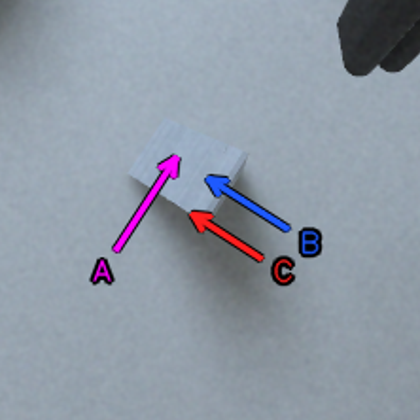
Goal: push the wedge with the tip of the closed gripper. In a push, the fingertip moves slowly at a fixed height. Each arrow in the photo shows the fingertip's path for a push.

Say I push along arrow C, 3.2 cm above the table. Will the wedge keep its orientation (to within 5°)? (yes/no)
no
